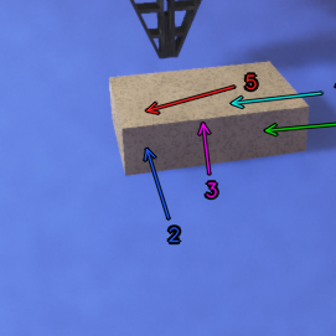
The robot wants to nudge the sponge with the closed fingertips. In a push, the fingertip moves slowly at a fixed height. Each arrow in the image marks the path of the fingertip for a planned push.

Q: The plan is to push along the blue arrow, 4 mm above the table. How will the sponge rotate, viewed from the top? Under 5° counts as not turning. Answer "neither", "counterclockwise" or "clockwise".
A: clockwise
